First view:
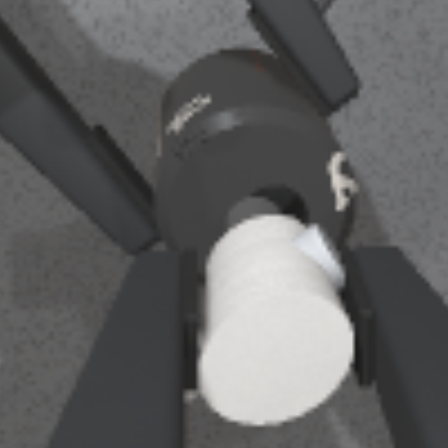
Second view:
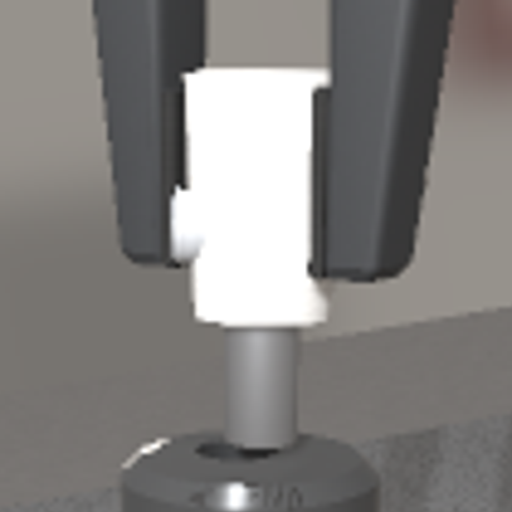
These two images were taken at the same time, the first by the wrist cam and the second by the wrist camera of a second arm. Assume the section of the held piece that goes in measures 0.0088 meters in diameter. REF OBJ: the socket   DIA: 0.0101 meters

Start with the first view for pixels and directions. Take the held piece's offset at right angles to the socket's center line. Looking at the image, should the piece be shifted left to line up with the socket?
No
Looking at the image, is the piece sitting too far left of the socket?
Yes
